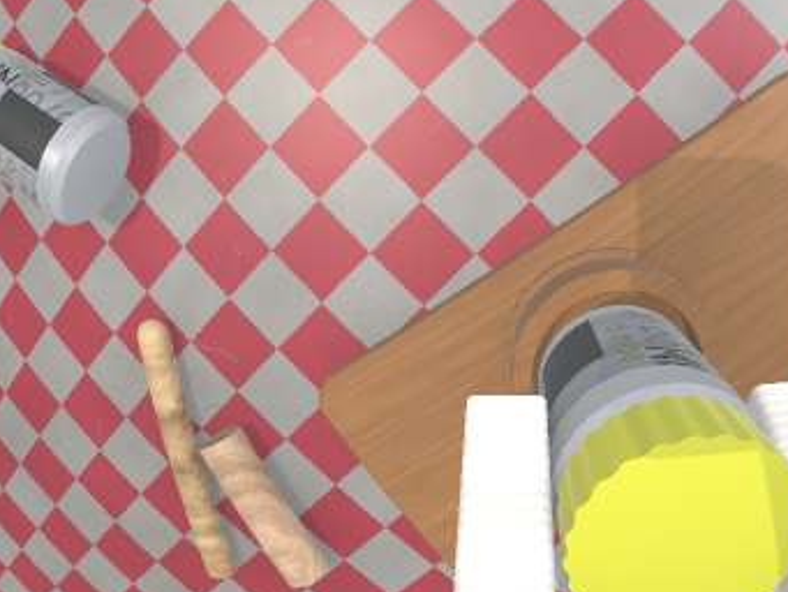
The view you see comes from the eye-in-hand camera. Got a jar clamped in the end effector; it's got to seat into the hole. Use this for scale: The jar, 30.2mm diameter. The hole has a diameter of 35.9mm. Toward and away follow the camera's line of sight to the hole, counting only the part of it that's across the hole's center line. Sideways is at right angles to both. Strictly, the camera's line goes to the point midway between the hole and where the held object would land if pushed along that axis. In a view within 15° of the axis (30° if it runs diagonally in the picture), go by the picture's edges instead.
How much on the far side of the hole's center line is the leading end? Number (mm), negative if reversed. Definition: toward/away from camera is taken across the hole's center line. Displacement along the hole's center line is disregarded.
-3

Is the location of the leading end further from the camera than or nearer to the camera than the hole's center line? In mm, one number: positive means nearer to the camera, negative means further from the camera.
3

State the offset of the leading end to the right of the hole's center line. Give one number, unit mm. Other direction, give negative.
-1

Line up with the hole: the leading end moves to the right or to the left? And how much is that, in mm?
Right, 1 mm
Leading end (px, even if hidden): (615, 377)
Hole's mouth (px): (619, 374)
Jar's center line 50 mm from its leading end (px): (675, 511)
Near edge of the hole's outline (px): (583, 299)
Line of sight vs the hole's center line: 22 degrees
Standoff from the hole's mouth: 7 mm
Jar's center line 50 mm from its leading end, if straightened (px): (677, 511)
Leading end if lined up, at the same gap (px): (625, 386)
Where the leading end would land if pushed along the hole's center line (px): (609, 365)
